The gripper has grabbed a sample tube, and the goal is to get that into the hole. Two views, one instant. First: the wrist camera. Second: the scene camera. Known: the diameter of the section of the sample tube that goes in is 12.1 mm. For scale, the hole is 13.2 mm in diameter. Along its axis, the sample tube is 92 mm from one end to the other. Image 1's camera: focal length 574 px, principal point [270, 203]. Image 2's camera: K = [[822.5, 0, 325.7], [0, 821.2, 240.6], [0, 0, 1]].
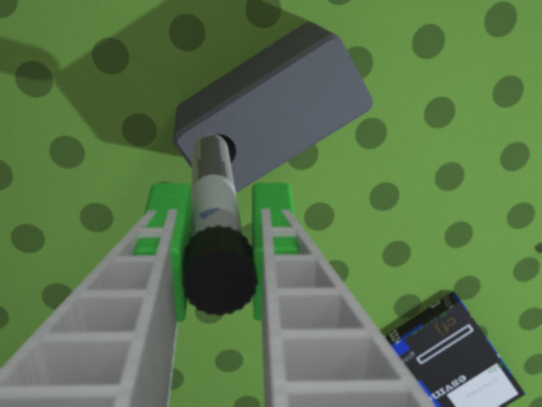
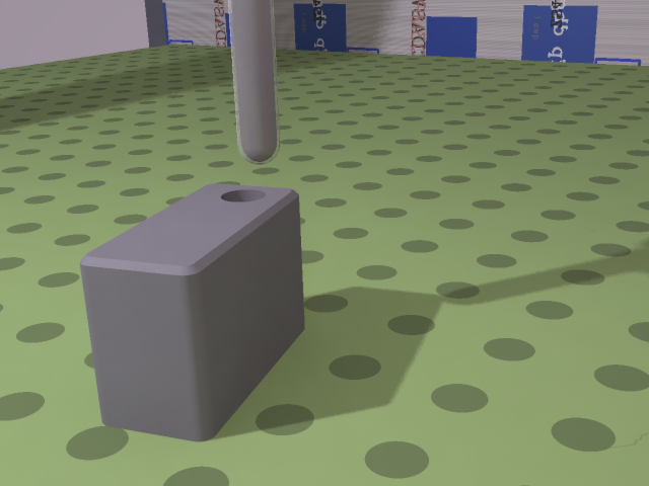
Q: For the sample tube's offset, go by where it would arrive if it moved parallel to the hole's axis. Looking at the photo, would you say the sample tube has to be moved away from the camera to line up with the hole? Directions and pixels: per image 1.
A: Yes
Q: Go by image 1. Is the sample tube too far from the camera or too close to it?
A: Too close to the camera, by 5.4 mm.
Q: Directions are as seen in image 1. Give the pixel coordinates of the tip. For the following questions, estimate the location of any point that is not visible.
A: [209, 145]
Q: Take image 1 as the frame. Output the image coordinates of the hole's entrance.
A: [218, 151]
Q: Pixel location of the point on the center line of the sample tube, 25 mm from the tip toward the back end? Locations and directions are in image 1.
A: [211, 170]
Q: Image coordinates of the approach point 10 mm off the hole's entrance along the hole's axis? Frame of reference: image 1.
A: [219, 160]
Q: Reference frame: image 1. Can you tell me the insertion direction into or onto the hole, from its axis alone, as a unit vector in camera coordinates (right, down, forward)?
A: [-0.12, -0.39, 0.91]
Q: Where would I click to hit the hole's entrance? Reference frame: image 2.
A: [243, 195]
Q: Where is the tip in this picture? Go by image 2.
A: [260, 163]
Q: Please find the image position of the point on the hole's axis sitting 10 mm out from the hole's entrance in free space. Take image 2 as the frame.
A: [240, 162]
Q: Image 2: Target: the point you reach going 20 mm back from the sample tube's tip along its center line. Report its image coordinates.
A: [256, 94]
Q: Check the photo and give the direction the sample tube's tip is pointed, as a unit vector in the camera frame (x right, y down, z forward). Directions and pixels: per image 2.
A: [0.03, 0.94, 0.33]
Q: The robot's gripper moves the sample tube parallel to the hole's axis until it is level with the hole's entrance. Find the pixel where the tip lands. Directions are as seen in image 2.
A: [262, 197]
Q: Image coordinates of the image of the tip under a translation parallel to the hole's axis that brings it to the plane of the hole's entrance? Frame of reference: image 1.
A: [209, 137]
